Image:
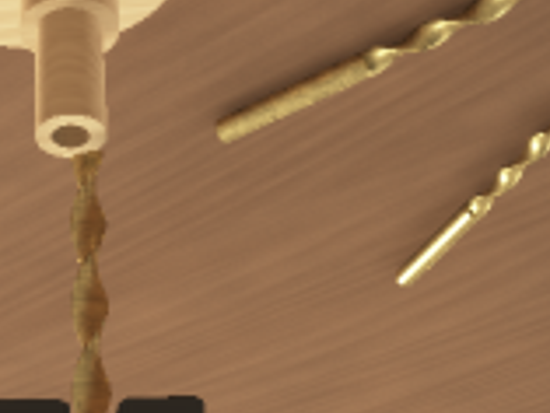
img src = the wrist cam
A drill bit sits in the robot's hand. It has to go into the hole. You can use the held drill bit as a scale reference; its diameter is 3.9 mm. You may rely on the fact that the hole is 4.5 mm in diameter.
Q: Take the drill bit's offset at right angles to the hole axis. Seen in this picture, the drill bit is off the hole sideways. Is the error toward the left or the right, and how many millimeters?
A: Toward the right, 1.8 mm

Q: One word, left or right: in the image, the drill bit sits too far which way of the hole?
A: right

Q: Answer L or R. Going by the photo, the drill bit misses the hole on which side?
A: R

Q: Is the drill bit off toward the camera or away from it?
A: away

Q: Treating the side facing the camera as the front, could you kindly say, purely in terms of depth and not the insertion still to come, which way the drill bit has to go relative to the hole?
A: Toward the front

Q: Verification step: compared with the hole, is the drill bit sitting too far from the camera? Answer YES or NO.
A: YES
